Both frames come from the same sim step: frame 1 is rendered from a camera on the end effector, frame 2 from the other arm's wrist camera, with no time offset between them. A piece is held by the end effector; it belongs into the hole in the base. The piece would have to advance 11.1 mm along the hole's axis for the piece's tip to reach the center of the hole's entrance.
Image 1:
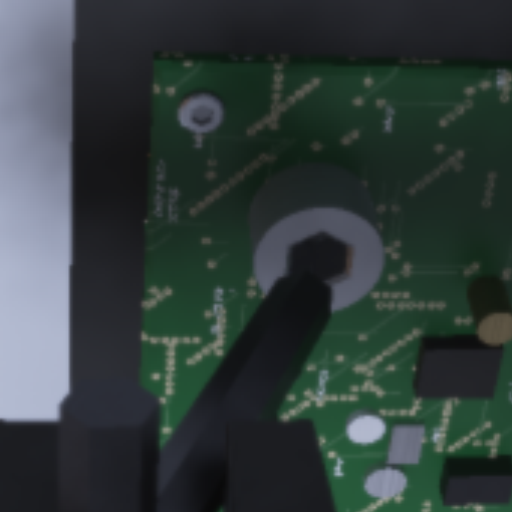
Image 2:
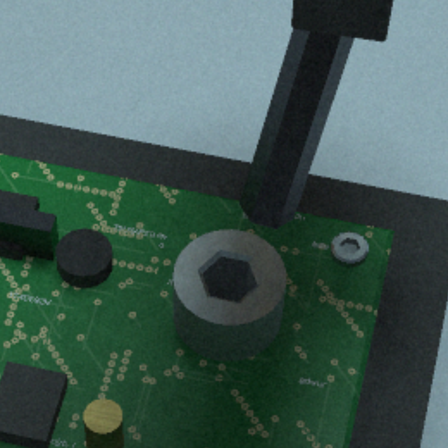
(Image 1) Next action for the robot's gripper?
Swing the piece's back end 19° to the right and 13° away from the viewer, pivoting on its leading end. Twist it 2° clockwise, as seen from its back end. Move the piece 2.1 mm to the right and 4.0 mm away from the viewer. Then slide it straight in.
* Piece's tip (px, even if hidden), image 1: (304,296)
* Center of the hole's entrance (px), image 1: (319,262)
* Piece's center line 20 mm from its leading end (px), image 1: (246,391)
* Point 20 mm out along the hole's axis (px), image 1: (338,376)
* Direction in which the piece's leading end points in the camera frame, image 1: [0.36, -0.21, 0.91]
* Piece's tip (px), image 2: (265,214)
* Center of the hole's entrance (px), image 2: (229,276)
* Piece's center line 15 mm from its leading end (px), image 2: (298,112)
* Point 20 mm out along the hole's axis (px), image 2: (235,185)
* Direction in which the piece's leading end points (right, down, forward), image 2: [-0.20, 0.72, 0.67]
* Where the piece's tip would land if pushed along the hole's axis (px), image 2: (260,263)
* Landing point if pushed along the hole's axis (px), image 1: (295,236)

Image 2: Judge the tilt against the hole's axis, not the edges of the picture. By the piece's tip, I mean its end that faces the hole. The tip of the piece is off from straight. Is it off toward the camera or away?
toward

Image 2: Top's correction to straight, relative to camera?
20° toward the camera.

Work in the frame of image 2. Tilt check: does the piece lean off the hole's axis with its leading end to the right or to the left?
Left

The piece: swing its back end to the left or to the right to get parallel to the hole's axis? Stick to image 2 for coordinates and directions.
Left
